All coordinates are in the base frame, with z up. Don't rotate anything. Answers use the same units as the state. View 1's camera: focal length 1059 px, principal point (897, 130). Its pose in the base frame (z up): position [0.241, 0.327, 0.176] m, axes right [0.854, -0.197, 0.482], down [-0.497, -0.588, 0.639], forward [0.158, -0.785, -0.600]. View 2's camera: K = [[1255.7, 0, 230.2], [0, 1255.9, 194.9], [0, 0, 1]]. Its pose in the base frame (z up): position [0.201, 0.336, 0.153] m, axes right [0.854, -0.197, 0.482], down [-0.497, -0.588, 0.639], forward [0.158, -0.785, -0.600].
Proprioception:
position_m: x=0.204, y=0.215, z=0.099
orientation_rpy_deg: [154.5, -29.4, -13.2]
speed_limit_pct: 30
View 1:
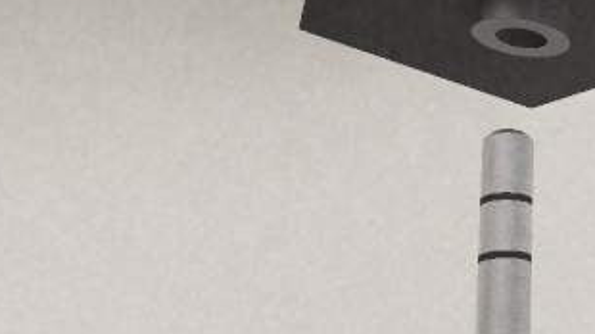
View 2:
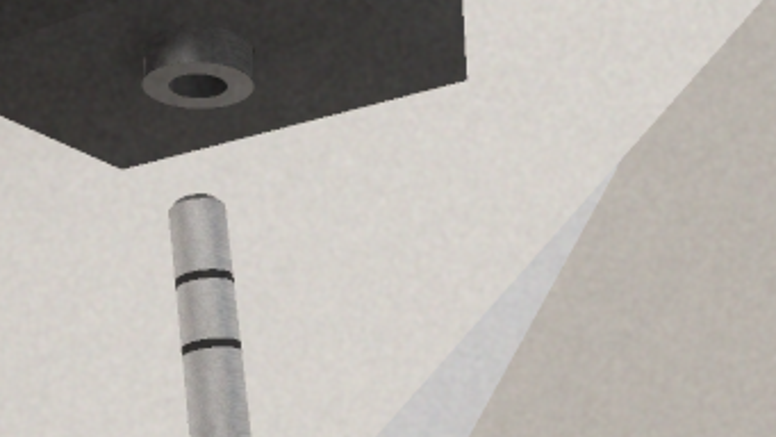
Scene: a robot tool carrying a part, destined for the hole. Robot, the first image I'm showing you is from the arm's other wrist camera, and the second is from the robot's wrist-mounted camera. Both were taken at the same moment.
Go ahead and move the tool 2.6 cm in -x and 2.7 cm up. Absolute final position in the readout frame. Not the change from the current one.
x=0.178, y=0.215, z=0.126
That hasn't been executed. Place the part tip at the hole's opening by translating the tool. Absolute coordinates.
x=0.211, y=0.219, z=0.088
